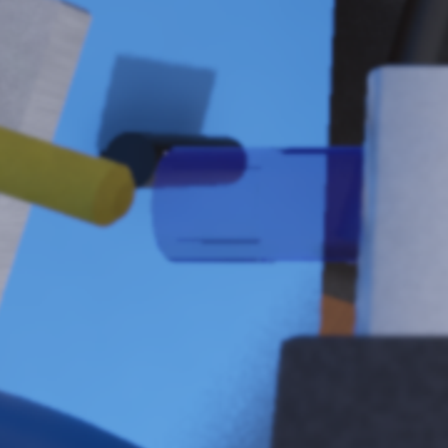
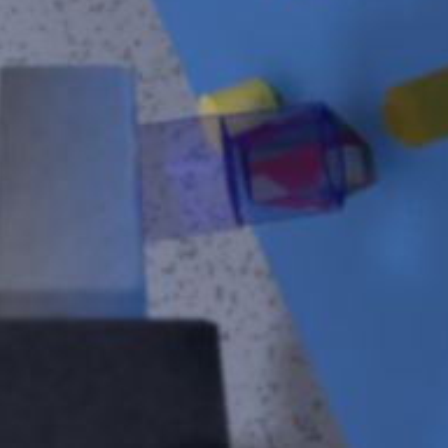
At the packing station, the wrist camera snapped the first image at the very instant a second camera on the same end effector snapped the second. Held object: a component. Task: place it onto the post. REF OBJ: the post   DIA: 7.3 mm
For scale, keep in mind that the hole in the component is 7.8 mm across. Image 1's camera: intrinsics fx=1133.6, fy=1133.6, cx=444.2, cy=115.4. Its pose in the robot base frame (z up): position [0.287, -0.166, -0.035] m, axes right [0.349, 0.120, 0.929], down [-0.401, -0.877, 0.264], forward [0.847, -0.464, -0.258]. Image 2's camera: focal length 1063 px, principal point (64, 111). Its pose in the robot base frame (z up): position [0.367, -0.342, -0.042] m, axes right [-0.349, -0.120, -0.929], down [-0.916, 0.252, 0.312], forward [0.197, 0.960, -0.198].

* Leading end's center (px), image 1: (173, 204)
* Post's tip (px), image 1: (124, 200)
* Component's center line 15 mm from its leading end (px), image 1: (309, 205)
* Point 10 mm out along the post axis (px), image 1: (204, 226)
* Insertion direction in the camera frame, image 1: [-0.93, -0.26, 0.26]
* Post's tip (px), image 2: (391, 122)
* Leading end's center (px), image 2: (332, 155)
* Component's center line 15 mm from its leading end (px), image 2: (194, 176)
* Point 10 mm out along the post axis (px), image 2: (309, 151)
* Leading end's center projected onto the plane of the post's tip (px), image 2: (386, 135)
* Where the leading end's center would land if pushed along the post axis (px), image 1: (118, 187)
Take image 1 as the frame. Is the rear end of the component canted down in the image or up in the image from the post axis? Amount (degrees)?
17 deg up
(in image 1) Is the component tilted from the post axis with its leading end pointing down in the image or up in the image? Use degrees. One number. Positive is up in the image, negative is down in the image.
-17
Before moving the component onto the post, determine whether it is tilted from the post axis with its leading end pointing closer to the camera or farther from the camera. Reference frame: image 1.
Closer
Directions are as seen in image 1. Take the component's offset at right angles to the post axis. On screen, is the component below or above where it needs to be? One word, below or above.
above
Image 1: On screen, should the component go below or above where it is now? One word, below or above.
below
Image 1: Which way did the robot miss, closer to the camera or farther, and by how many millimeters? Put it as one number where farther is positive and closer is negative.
-2.2 mm
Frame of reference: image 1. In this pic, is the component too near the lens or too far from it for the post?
Too near
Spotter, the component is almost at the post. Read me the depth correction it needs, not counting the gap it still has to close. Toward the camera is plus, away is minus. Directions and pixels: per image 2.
+2.2 mm
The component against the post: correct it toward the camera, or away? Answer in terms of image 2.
toward the camera
